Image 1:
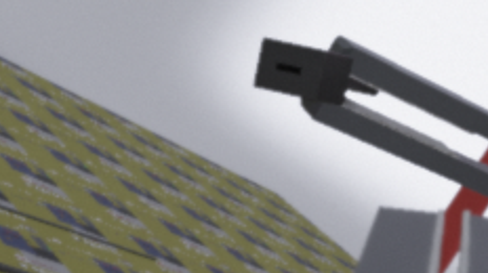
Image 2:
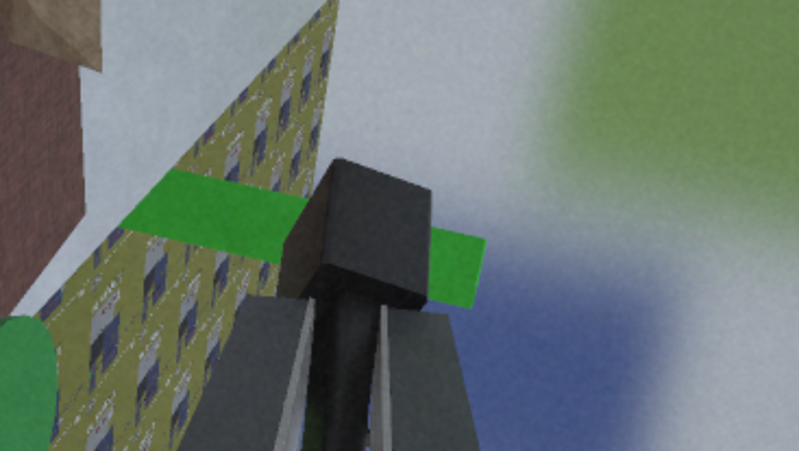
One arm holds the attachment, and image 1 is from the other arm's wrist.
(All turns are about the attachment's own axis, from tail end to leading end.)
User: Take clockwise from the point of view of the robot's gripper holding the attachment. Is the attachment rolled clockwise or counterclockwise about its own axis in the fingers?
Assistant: clockwise
